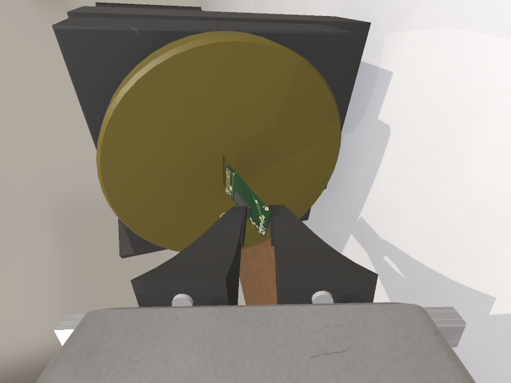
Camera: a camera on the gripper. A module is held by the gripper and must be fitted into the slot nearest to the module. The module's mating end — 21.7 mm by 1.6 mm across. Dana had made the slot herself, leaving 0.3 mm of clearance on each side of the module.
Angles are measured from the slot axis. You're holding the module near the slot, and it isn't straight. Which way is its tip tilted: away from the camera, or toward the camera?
toward
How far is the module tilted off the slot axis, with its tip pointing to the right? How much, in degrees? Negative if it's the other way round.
-15.3
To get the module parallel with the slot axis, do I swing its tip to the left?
no
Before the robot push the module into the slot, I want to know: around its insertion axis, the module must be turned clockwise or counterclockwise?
Clockwise
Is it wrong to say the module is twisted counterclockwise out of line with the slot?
No
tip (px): (227, 178)
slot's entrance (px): (224, 173)
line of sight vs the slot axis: 35.5°
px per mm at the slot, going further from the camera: 1.5
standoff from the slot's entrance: 5.3 mm
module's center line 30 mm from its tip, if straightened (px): (241, 214)
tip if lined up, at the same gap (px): (227, 178)
